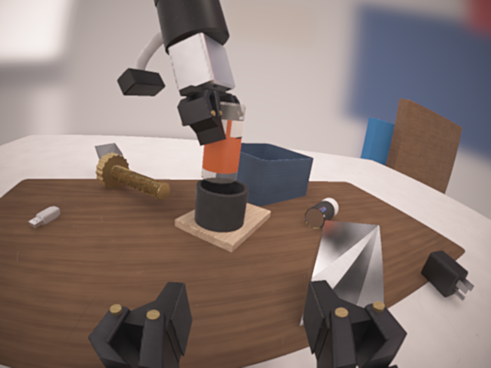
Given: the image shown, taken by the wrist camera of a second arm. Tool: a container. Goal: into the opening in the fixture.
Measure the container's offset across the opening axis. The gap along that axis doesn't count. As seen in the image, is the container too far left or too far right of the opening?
Too far left
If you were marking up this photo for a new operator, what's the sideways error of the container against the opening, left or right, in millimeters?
Left, 4.7 mm
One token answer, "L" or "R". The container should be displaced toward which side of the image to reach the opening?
R
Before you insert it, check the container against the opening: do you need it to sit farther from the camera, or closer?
Closer
